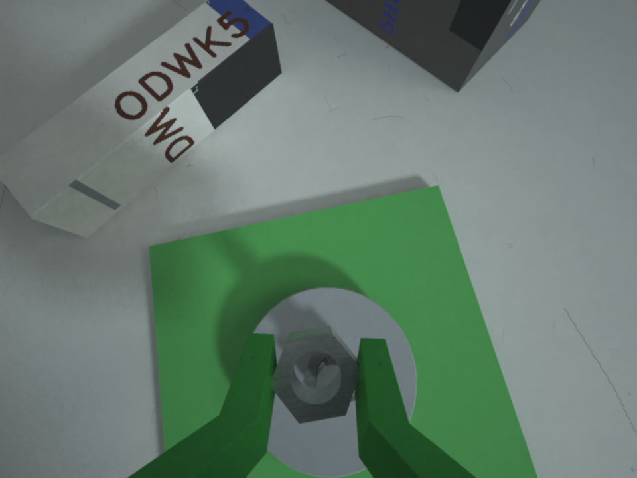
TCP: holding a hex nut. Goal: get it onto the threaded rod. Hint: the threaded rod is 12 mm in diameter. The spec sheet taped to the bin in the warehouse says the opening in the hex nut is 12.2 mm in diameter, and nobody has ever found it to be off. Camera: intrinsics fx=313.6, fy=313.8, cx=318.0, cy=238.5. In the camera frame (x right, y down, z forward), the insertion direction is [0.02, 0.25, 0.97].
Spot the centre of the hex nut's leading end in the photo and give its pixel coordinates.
[316, 364]
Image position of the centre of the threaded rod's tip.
[335, 385]
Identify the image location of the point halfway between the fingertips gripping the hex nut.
[316, 357]
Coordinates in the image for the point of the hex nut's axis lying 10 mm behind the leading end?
[315, 377]
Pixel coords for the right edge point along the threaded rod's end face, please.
[355, 385]
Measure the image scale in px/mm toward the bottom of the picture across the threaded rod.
3.7
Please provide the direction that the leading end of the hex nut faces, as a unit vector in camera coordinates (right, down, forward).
[0.00, 0.10, 1.00]
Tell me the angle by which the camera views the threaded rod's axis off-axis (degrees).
10.4°
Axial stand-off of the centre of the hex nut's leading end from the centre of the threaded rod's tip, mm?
Can't tell exactly from nearly end-on: roughly 1 to 12 mm. A side view would help.
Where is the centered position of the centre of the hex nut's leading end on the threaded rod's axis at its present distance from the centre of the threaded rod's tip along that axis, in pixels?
[336, 391]
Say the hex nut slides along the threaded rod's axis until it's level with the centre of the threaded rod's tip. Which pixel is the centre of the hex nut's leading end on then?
[317, 360]
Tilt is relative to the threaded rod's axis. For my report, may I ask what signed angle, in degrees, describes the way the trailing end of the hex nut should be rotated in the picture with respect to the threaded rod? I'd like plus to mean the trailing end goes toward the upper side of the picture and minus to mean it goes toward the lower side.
+9.0°
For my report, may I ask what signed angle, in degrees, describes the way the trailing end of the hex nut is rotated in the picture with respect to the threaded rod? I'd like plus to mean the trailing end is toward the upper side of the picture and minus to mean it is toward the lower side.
-9.0°
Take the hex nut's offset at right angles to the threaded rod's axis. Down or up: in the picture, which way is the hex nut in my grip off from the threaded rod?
up
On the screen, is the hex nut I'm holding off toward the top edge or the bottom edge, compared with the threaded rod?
top
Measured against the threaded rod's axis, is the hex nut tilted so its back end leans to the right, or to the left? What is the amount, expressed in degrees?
Right, 1.1°
